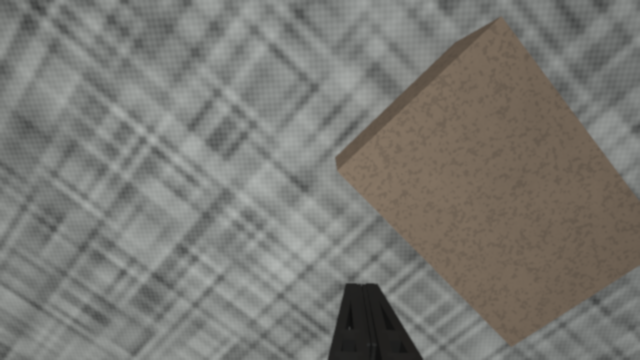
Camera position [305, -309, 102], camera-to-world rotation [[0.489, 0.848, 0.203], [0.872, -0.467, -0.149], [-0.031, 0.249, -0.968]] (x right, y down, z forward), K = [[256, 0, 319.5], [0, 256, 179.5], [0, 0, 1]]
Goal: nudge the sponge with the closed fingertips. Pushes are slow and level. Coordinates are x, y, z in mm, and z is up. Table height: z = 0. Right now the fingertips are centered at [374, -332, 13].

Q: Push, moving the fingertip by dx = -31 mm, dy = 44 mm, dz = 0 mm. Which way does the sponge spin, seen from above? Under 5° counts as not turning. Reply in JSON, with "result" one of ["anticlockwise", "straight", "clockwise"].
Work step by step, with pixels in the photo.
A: The push goes from [360, 293] to [431, 177].
In the photo, it goes mostly up.
The center of mass is at [483, 195].
The push's line passes left of the center of mass.
Pushing up, left of the center of mass, turns it clockwise.
Answer: {"result": "clockwise"}

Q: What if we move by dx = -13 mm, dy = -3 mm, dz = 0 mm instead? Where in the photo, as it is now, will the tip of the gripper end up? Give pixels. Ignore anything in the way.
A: [339, 270]
